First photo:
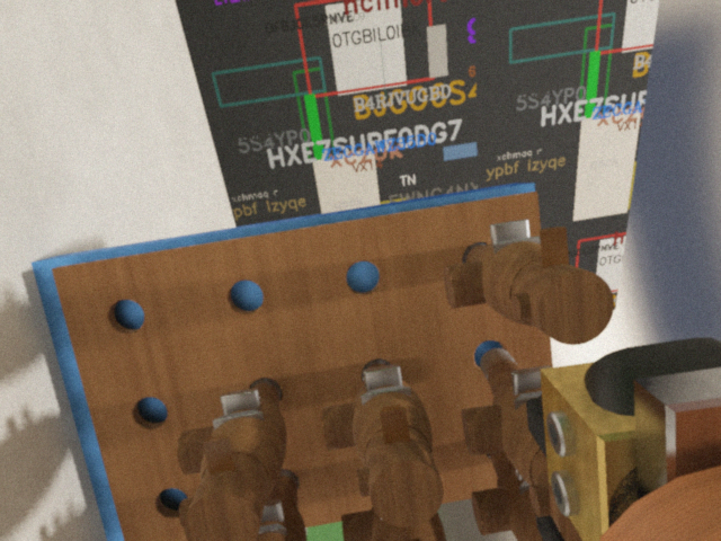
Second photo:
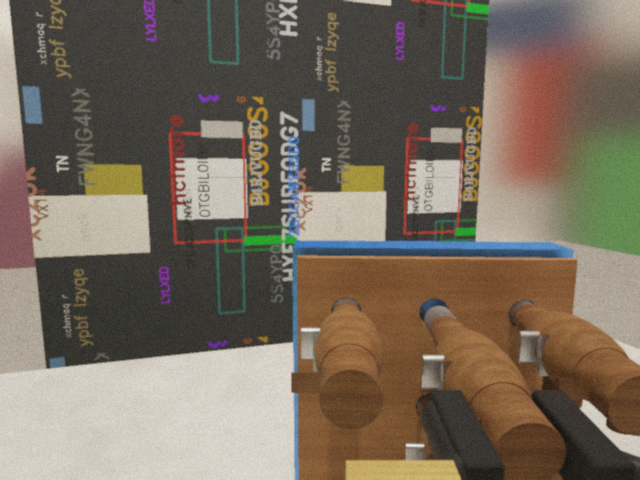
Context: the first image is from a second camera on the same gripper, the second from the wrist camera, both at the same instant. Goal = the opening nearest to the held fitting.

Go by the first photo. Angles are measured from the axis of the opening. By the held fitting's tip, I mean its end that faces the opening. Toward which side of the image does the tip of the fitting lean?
Right
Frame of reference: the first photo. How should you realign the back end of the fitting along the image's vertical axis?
Tilt it up
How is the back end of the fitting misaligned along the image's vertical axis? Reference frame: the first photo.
Tilted down
